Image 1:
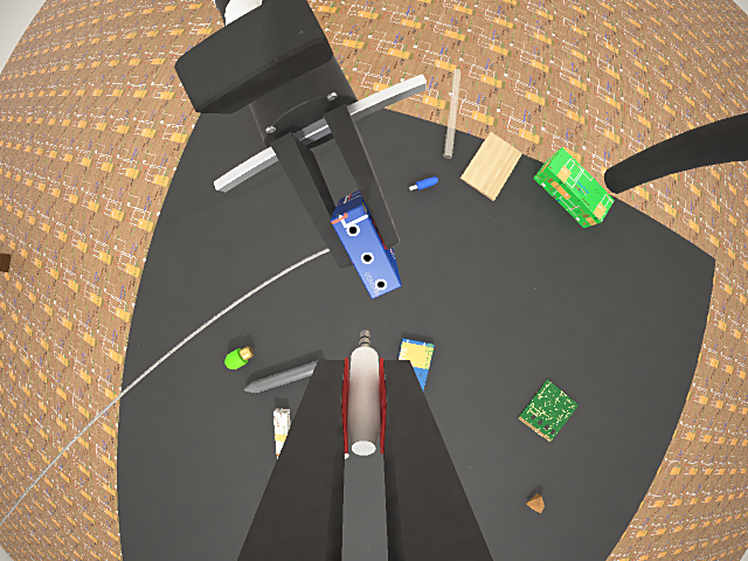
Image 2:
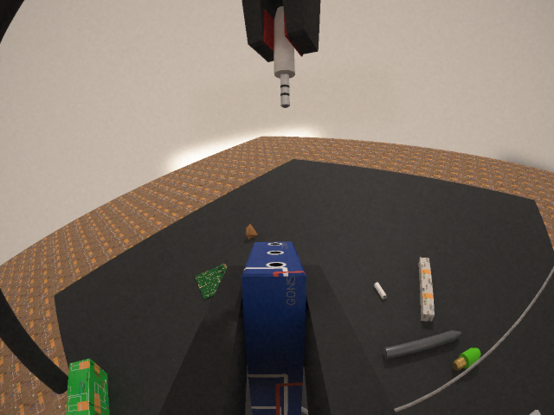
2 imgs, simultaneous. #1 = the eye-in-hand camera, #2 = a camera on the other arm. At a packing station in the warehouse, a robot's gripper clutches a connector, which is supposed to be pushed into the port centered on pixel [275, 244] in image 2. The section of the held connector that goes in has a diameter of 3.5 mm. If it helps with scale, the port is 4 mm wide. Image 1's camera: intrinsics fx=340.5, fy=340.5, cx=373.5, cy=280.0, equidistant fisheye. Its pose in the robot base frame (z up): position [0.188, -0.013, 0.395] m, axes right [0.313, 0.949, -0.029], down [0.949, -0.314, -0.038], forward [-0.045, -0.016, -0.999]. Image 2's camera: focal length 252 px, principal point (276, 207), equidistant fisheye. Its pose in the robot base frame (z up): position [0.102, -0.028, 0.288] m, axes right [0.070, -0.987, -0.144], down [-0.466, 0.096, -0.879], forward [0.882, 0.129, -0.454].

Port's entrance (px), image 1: (380, 284)
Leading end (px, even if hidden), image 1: (365, 333)
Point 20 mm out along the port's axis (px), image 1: (382, 303)
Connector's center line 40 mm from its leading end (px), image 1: (363, 419)
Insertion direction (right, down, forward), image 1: [-0.02, -0.39, 0.92]
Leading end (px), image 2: (285, 106)
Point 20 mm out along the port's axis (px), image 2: (274, 194)
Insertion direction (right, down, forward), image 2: [0.01, 1.00, 0.05]
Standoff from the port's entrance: 53.1 mm
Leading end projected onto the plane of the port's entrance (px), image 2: (287, 248)
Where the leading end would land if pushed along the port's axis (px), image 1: (365, 274)
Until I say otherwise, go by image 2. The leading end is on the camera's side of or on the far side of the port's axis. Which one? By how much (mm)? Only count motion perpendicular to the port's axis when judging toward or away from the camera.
Camera's side, 7.8 mm
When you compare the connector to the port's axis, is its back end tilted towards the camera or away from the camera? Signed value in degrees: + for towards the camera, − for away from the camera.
0
